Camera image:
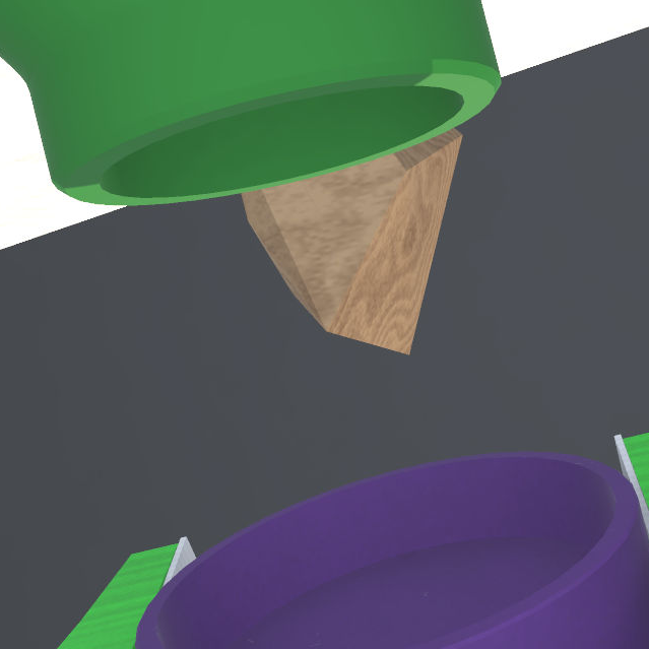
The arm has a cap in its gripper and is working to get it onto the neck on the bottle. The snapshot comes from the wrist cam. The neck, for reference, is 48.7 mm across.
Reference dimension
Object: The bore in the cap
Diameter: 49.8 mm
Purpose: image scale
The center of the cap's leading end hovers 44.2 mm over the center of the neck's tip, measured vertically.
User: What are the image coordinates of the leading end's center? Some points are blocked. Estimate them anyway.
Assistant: [386, 543]
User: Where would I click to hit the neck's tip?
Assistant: [287, 148]
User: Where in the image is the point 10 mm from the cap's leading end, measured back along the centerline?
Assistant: [410, 629]
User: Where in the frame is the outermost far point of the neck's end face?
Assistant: [295, 181]
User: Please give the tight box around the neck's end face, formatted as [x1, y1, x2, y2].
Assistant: [65, 73, 494, 205]
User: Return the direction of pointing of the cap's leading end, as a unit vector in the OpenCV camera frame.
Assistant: [-0.26, -0.96, -0.09]
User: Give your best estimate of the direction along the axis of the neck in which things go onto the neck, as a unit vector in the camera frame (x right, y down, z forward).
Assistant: [-0.25, -0.97, 0.03]
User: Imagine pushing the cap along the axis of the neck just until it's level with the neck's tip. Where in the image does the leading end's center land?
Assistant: [286, 147]
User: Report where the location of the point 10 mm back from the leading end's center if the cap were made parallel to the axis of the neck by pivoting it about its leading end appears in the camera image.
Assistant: [409, 634]
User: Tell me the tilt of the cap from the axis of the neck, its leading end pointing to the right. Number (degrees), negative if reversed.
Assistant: -1
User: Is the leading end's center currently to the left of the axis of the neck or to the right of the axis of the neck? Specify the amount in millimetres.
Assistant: 0 mm
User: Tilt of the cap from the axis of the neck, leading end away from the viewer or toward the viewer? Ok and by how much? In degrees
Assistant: Toward, 7°
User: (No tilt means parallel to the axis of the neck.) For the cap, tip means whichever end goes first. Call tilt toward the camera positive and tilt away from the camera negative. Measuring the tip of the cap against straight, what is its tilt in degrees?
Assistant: +7°
